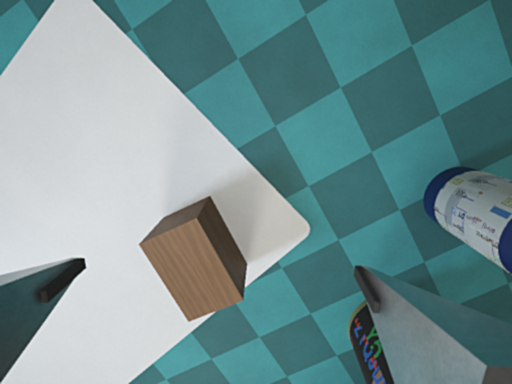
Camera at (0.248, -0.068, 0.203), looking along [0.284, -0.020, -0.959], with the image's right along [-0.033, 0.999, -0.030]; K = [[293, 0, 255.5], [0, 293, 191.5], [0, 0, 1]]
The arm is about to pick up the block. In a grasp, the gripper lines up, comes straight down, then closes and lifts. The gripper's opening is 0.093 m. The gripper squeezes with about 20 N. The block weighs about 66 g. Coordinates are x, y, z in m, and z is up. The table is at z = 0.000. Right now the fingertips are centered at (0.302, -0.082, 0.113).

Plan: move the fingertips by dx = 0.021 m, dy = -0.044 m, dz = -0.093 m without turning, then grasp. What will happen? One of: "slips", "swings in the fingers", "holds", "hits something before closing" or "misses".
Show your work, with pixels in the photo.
Open fingertips: (107, 216) and (244, 219)
Their height above the table: 0.020 m
Way in: clear.
The fingers overlap it by 0.025 m from their tips.
They meet a corner or a slope.
That's too steep for friction to hold.
Answer: slips

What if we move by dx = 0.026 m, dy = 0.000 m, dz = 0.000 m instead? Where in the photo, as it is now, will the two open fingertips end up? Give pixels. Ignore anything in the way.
(95, 324) and (344, 333)

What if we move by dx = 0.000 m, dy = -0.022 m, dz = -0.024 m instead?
(68, 232) and (285, 237)

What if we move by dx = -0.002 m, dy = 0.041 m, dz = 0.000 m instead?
(203, 262) and (477, 270)

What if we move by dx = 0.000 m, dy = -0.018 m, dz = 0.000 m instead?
(35, 260) and (300, 267)

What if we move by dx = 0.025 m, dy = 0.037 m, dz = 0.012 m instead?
(185, 354) and (470, 364)

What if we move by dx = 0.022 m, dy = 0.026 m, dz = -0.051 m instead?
(194, 252) and (369, 257)

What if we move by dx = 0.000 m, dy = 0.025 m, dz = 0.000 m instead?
(156, 265) and (427, 273)
